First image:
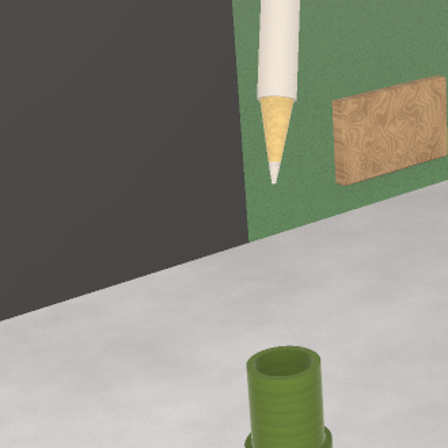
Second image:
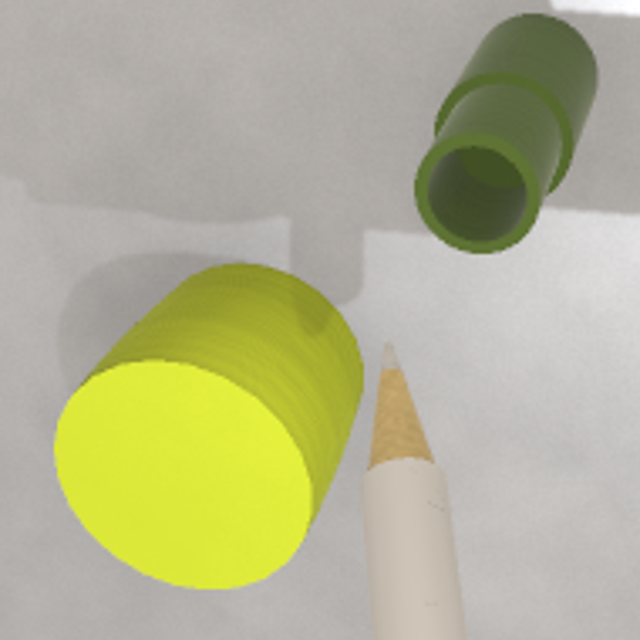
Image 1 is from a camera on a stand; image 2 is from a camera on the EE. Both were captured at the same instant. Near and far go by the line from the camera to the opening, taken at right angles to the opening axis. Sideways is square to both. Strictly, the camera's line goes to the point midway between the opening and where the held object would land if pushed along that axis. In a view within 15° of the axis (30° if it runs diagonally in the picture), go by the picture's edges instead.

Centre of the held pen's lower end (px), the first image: [273, 183]
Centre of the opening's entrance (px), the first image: [283, 362]
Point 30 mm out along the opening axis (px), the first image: [277, 260]
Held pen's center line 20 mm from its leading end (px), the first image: [276, 107]
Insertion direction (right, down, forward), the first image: [0.02, 0.96, 0.29]
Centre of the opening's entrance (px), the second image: [476, 195]
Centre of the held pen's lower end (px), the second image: [388, 343]
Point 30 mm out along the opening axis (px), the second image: [436, 276]
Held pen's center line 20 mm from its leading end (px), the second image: [401, 470]
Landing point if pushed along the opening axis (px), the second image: [466, 189]
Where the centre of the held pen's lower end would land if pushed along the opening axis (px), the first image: [285, 365]
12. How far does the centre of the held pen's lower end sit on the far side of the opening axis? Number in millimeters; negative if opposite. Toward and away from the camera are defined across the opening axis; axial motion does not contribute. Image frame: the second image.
0
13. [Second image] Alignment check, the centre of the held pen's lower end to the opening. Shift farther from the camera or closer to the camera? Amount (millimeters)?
0 mm
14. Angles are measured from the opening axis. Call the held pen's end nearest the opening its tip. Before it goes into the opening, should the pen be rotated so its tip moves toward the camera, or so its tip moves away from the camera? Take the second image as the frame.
It should be rotated so its tip moves away from the camera.
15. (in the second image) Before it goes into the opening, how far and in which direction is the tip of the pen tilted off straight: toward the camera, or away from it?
12° toward the camera
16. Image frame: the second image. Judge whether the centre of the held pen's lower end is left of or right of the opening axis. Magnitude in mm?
2 mm left
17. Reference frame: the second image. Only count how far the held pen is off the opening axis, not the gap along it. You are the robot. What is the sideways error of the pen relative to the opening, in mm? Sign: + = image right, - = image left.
-2 mm
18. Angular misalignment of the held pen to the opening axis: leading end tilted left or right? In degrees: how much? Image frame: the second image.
24 degrees left
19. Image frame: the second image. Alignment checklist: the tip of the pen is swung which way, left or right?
left
